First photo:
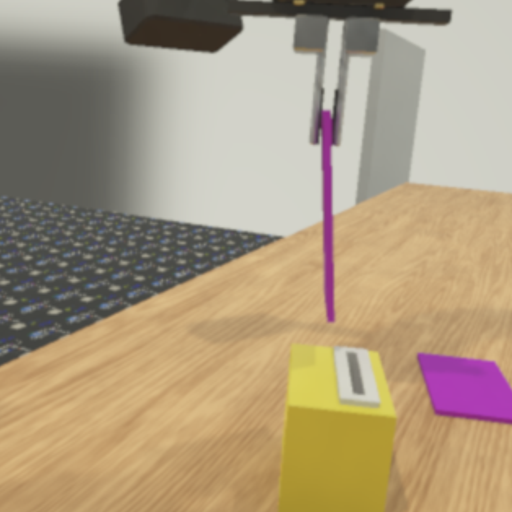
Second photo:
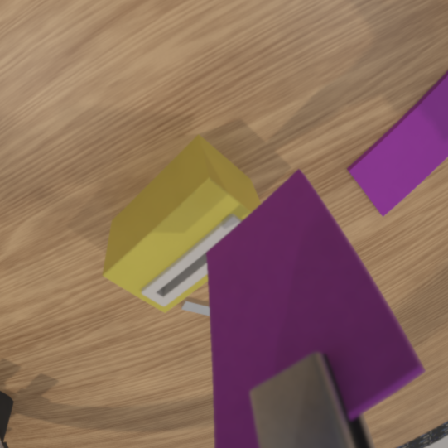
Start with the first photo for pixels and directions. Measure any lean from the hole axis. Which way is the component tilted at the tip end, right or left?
Right

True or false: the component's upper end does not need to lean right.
false

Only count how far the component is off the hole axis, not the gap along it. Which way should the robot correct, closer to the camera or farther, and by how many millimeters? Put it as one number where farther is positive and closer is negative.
-41.4 mm

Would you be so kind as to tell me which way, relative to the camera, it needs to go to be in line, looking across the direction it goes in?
Toward the camera

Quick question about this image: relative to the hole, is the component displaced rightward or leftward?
It's displaced leftward.

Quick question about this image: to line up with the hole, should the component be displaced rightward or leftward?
It should be displaced rightward.

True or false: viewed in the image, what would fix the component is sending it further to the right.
True
